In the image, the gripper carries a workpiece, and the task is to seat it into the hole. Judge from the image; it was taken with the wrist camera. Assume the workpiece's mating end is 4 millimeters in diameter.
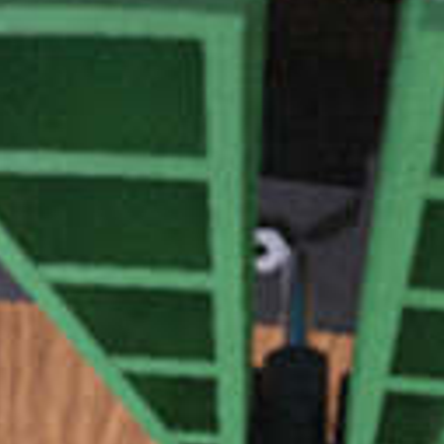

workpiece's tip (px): (297, 256)
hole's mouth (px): (253, 249)
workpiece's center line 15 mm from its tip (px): (296, 343)
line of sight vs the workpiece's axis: 53°
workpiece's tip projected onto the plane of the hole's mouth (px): (297, 255)
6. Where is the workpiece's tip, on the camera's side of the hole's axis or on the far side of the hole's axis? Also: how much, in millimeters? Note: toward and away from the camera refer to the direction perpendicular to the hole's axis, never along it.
0.3 mm to the far side
